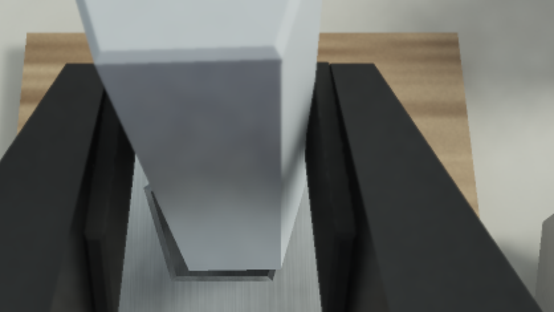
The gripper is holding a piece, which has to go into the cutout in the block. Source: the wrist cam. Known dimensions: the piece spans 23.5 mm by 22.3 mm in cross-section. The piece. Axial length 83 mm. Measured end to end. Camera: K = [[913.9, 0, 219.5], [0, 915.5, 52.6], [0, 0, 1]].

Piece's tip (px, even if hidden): (234, 209)
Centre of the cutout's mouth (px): (221, 212)
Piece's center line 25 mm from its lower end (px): (226, 162)
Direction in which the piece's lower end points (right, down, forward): [0.06, 0.41, 0.91]
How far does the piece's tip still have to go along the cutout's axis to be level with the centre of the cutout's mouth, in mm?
Hard to tell when looking along the axis: roughly 0 to 15 mm. A look from the side would help.
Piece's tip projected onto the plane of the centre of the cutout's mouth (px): (234, 211)
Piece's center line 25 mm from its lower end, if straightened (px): (236, 162)
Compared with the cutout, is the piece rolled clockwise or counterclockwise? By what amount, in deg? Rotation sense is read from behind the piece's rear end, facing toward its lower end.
0°
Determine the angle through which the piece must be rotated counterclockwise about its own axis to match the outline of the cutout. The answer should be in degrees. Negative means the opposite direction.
0
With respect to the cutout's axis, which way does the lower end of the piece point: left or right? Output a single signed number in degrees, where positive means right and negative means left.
+3
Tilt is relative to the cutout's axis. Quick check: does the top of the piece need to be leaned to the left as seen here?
No.
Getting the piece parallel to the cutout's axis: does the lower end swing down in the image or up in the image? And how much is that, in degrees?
0°
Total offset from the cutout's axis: 2.1 mm
